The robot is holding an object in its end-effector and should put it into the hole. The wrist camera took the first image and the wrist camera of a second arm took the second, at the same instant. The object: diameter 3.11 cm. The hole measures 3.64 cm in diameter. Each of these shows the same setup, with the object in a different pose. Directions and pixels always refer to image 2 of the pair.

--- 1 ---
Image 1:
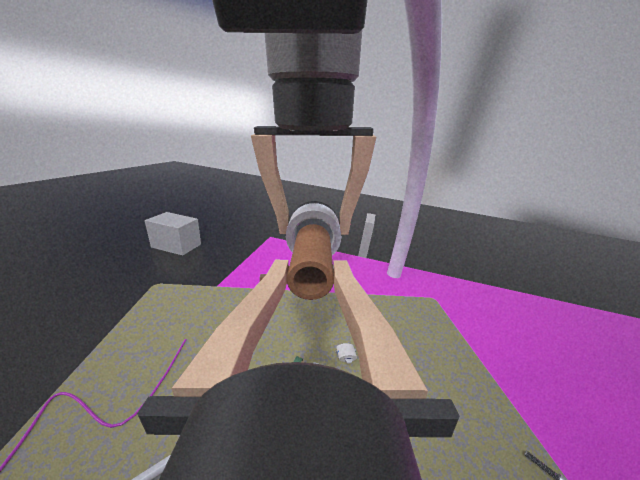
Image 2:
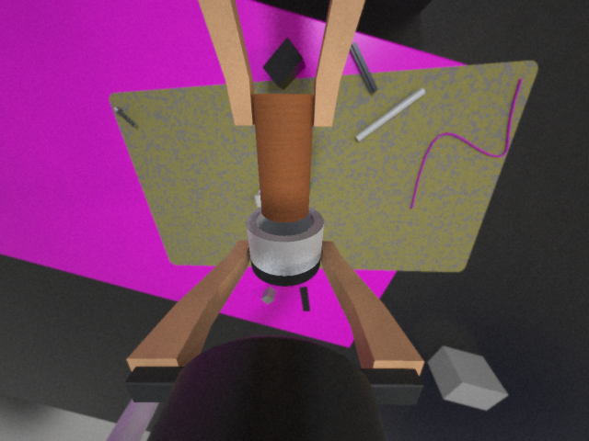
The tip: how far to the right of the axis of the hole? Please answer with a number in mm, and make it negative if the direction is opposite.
0.0

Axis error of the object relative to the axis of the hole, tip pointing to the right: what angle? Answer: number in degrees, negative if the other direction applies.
0
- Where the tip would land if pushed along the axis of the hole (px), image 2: (285, 219)

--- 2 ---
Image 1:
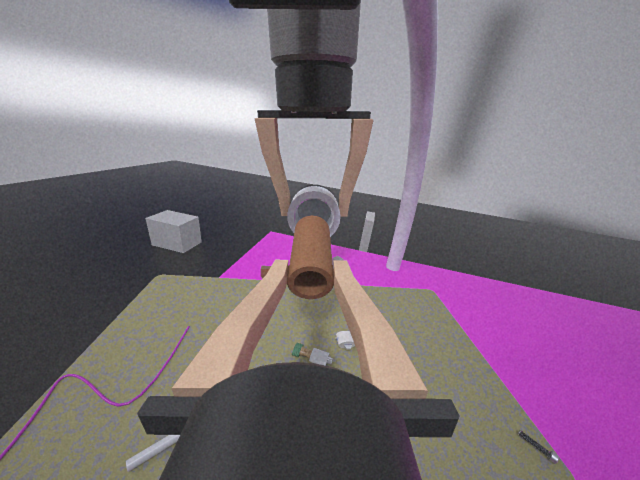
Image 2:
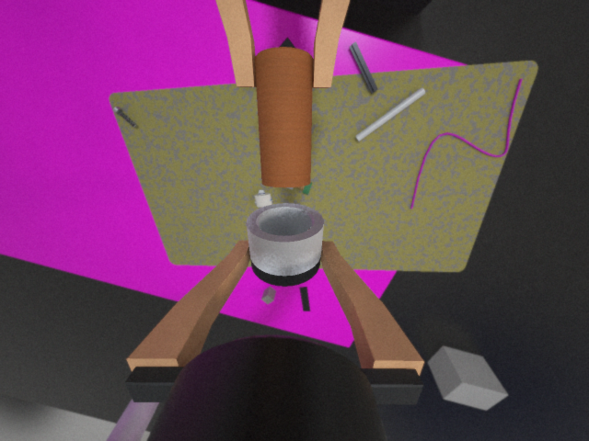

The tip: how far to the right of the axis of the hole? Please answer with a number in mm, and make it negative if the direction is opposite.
0.9

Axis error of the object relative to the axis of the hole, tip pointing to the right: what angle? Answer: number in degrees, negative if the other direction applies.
0
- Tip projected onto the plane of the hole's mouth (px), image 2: (286, 216)

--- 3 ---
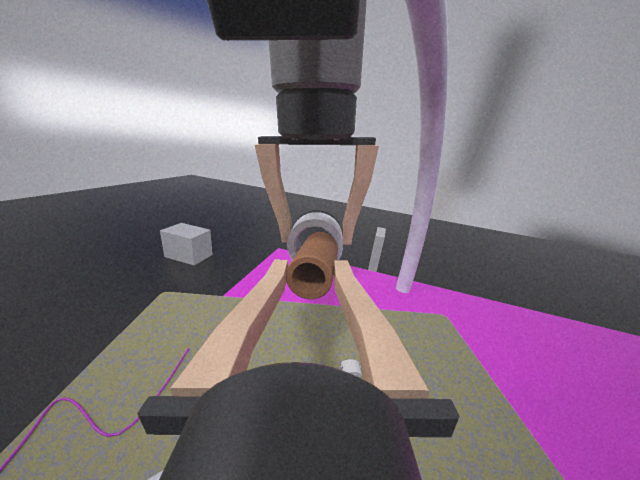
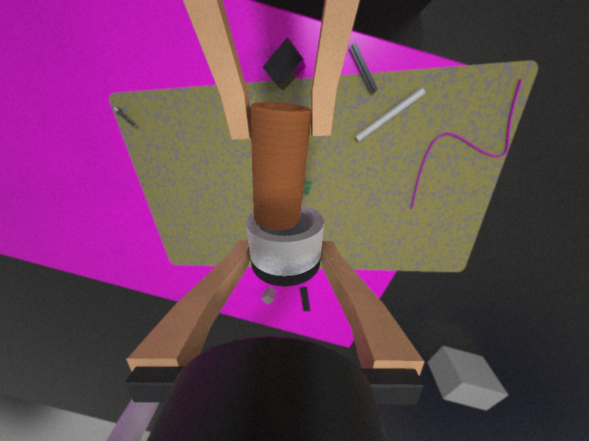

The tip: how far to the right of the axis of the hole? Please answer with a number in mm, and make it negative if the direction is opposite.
-5.5

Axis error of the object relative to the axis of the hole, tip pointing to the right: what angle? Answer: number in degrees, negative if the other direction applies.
-4
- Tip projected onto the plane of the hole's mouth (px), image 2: (277, 218)
